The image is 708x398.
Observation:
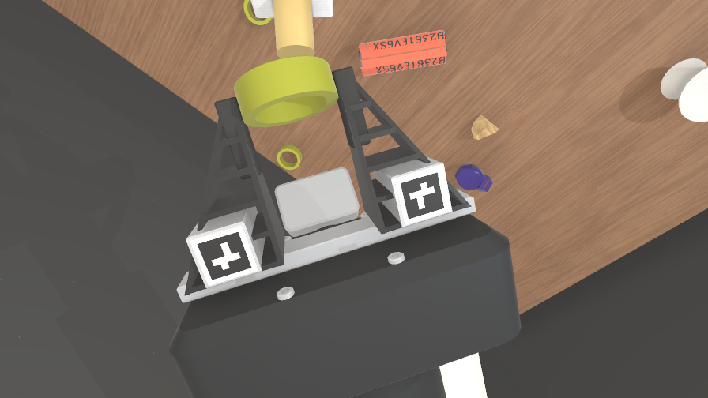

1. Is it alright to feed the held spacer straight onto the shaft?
Not yet. Tilt the held spacer's back end 12.6 degrees left, pivoting on its leading end. Move the held spacer 4.5 mm right. Then guide it straight on.

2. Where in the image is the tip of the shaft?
(295,53)

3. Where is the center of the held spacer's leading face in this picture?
(282,78)

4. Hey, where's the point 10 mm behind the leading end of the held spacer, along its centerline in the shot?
(291,109)

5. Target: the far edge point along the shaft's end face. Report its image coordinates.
(296,61)

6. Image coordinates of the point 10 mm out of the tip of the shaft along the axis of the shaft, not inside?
(298,85)

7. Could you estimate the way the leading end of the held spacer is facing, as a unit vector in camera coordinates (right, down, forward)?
[-0.29, -0.96, 0.00]

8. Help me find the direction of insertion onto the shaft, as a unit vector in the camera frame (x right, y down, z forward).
[-0.07, -1.00, 0.03]

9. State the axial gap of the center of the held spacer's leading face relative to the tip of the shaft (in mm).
7.1

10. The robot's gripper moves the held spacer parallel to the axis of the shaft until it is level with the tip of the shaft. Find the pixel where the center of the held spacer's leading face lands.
(281,55)
